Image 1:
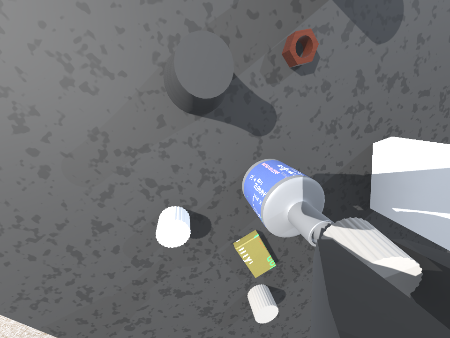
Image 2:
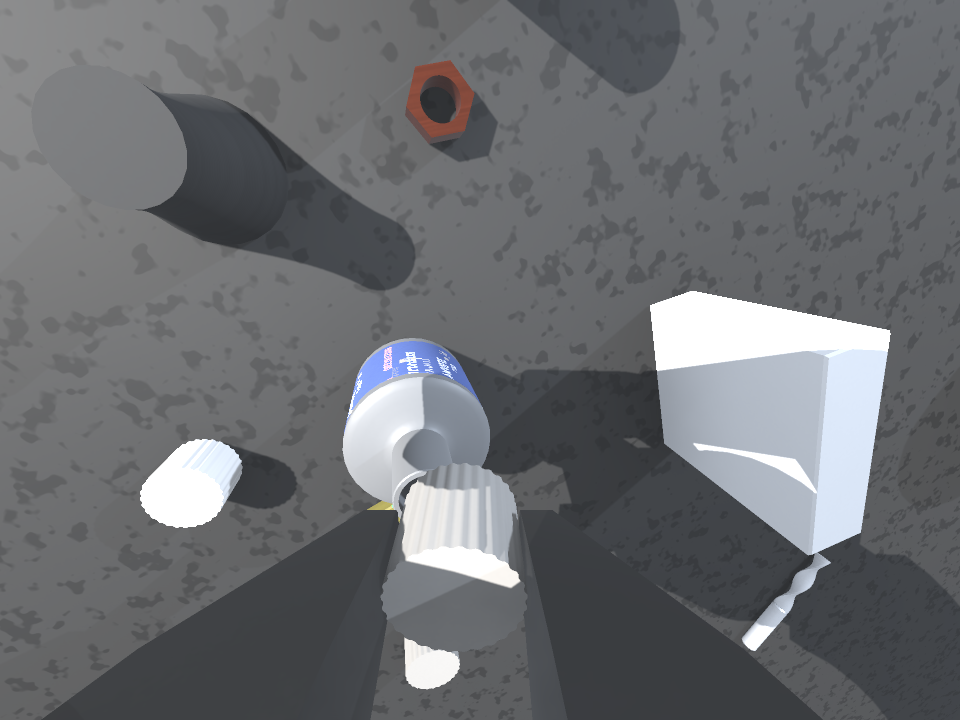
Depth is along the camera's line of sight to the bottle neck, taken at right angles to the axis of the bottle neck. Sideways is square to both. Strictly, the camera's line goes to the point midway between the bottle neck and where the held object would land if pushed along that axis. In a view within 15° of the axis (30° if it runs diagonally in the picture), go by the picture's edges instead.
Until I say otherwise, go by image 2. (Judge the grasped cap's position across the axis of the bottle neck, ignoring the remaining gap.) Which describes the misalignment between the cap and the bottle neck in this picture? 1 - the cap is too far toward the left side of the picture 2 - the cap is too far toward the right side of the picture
2
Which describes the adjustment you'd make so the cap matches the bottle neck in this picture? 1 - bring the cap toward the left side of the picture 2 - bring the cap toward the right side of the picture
1
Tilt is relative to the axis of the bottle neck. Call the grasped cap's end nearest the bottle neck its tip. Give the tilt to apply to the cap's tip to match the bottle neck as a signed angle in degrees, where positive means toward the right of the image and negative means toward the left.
-13°
